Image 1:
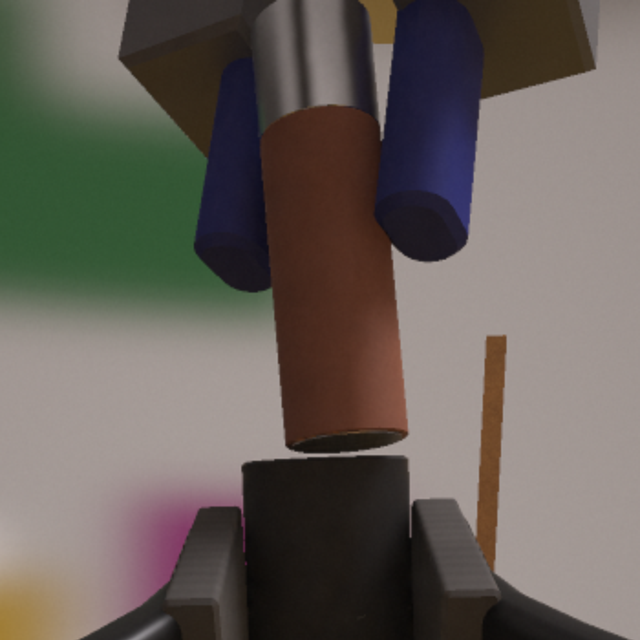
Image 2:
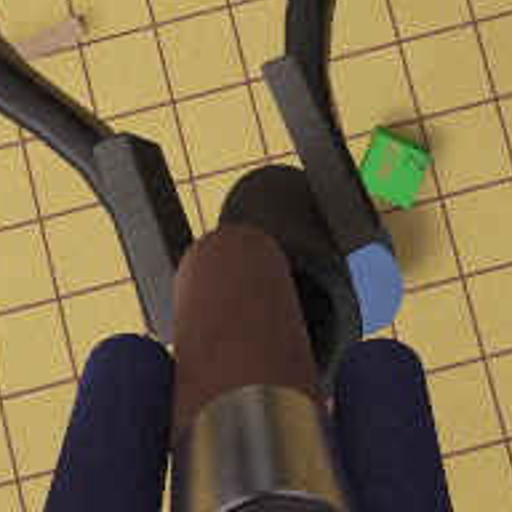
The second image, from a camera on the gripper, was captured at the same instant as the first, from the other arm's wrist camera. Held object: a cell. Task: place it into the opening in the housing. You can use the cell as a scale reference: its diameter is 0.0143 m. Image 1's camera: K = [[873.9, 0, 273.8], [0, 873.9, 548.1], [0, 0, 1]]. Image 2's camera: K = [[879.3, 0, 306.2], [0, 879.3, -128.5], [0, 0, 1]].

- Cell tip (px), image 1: [347, 443]
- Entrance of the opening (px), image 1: [324, 459]
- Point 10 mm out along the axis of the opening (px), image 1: [321, 379]
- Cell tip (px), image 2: [232, 281]
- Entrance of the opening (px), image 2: [279, 330]
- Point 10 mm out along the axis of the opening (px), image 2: [280, 365]
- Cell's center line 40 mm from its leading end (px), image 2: [260, 500]
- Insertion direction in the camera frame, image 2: [-0.04, 0.11, 0.99]
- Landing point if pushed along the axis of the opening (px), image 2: [233, 277]
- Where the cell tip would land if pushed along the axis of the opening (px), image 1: [347, 456]
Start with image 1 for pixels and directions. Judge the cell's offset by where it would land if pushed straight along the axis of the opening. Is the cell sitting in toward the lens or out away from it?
in
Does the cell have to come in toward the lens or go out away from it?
out
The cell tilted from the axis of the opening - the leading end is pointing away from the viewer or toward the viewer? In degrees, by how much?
Toward, 7°
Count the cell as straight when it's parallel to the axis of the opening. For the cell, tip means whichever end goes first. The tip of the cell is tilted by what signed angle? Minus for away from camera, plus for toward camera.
+7°
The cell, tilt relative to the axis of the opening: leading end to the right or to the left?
Right
